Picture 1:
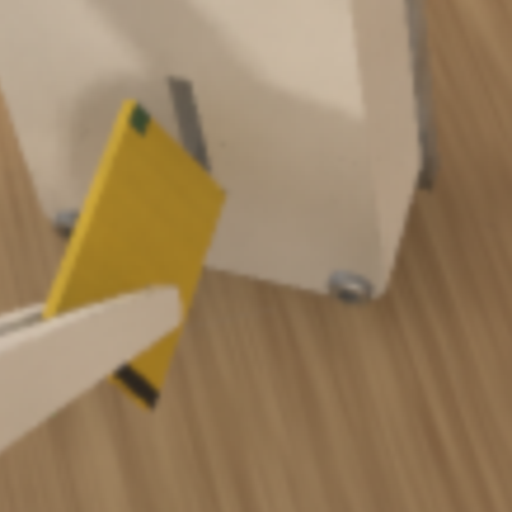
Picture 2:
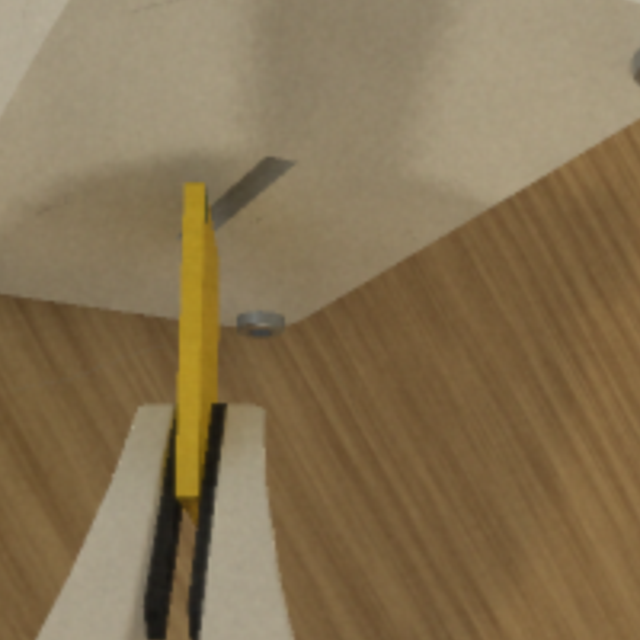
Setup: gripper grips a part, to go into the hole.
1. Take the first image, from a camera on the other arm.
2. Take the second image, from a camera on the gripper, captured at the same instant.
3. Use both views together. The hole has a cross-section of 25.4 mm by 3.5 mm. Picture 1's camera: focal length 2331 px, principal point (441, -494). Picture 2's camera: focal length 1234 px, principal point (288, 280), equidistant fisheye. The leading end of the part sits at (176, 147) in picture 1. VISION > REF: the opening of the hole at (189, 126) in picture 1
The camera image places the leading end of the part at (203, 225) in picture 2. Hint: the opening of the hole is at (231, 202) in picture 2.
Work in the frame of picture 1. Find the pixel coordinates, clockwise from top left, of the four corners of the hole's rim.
(166, 75), (190, 80), (212, 174), (189, 169)

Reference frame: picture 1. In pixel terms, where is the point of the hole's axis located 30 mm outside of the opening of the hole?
(116, 330)

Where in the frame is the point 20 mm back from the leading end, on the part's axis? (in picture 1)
(128, 280)

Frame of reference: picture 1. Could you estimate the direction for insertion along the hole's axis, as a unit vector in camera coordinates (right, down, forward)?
[0.25, -0.70, 0.67]

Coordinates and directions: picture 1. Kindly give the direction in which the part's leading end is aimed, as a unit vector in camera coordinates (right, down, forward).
[0.25, -0.70, 0.67]

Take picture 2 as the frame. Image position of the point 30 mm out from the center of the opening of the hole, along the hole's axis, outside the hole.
(227, 477)

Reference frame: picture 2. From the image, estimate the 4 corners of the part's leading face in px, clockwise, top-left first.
(184, 181), (205, 181), (219, 262), (202, 262)

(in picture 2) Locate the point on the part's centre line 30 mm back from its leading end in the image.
(197, 496)

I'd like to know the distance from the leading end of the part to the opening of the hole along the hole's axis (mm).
1.7 mm

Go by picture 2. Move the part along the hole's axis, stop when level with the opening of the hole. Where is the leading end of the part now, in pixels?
(203, 211)

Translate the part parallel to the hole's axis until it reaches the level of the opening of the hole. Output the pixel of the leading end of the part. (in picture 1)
(180, 136)

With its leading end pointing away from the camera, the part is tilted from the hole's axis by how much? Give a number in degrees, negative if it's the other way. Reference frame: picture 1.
0

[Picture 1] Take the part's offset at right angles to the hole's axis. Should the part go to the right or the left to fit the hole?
It should go to the right.

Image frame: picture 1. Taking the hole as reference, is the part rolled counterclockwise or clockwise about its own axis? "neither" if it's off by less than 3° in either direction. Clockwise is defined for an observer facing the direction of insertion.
counterclockwise

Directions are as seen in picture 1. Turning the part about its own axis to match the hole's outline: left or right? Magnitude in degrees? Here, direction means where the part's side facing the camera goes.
right, 27°

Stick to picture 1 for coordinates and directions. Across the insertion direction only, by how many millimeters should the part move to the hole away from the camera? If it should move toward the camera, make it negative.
-4.0 mm

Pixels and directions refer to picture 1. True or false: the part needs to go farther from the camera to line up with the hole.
False

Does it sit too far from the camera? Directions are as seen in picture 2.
Yes.

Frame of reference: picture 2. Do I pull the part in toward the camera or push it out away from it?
Pull it in toward the camera, 2.6 mm.

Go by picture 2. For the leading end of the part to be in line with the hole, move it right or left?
right

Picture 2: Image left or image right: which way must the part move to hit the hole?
Image right
